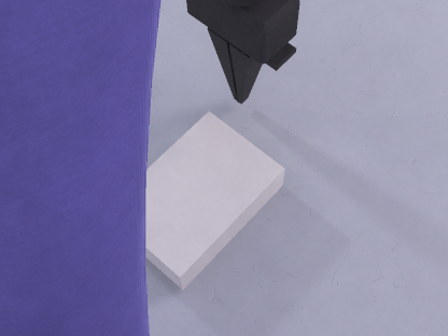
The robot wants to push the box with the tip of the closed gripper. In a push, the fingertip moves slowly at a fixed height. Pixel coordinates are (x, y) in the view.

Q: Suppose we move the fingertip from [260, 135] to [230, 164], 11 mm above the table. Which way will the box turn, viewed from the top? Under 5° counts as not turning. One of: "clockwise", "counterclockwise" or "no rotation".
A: no rotation
